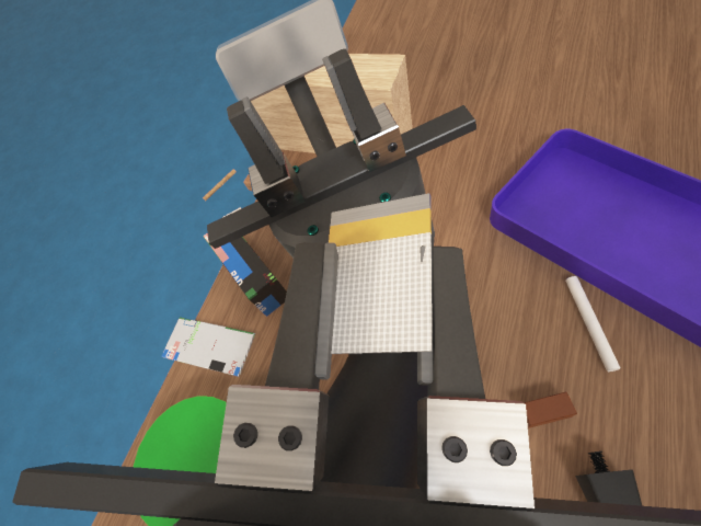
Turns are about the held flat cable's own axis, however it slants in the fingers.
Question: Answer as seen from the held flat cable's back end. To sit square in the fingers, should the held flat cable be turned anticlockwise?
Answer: No
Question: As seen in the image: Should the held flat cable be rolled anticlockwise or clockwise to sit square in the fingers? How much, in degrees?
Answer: Clockwise, 22°
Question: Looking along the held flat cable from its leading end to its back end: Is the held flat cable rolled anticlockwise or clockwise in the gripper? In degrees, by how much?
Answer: Clockwise, 22°
